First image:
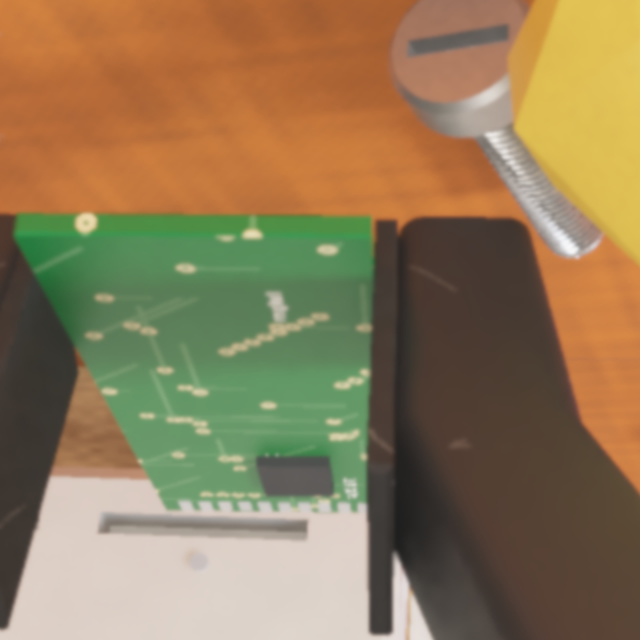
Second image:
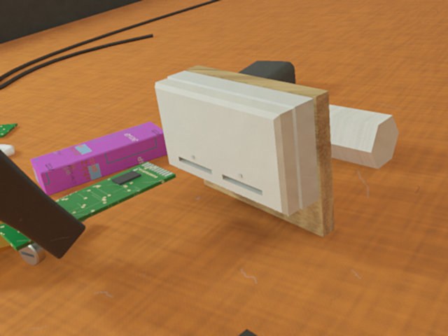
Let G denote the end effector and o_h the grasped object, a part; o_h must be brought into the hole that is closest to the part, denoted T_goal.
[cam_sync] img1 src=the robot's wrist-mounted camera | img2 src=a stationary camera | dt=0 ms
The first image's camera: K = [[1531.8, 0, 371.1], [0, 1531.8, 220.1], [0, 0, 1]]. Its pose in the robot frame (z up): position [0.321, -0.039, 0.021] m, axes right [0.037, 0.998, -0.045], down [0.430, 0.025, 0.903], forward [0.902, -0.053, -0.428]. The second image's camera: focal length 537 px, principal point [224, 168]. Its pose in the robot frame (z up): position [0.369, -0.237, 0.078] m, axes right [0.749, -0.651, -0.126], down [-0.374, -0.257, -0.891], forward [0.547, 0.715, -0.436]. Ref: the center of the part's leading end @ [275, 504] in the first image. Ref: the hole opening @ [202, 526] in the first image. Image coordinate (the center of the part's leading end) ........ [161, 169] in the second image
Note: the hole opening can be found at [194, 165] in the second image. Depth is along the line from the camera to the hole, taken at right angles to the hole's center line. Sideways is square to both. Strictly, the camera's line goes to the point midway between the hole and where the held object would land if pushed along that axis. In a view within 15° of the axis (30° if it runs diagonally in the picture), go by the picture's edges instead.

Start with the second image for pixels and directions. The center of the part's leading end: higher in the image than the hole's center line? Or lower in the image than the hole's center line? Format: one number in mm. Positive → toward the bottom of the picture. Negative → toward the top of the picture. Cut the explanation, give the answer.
-4.6
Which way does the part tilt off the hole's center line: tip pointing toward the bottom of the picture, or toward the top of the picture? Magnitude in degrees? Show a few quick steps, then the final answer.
Tip at [161, 169]
50 mm back along its center line: [52, 217]
If it were straight, that would be at [53, 218]
The difference has a component of 1.7 px toward the top of the picture
At about 2.66 px/mm, that's 1.7 / 2.66 = 0.6 mm
Its back end leans asin(0.6 / 50) = 1° that way, so its tip points toward the bottom of the picture
=> down, 1 degree
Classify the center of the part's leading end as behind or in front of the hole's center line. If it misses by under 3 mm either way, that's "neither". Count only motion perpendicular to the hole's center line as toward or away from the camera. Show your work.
The second image: tip at [161, 169], hole at [194, 165]
The first image: tip at [275, 504], hole at [202, 526]
Let g be the gap along the axis, d the offset away from the second image's camera, and s the offset downward in the second image
s ≈ -4.6 mm
In the second image it looks 13.6 mm out along the axis: 0.86 g + 0.51 d + 0.01 s = 13.6
In the first image it looks 7.5 mm across the axis (right is positive): 1.0 d + 0.07 s = 7.5
Solving: g = 11.2 mm, d = 7.8 mm
=> behind
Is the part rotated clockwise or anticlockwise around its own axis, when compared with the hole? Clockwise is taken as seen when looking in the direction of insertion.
anticlockwise
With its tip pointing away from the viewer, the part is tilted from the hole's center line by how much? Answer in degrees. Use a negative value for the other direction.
-1
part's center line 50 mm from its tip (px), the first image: [223, 328]
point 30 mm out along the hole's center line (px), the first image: [158, 444]
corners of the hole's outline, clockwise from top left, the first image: [99, 511], [308, 519], [307, 541], [97, 533]
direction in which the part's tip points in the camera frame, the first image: [0.02, 0.42, 0.91]
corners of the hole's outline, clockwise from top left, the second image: [178, 156], [211, 169], [212, 175], [179, 161]
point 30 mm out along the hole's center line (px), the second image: [135, 193]
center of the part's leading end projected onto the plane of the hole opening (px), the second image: [182, 159]
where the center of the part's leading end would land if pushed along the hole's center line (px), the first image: [285, 531]
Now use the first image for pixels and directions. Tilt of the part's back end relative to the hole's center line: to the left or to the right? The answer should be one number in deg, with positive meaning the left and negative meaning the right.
-1
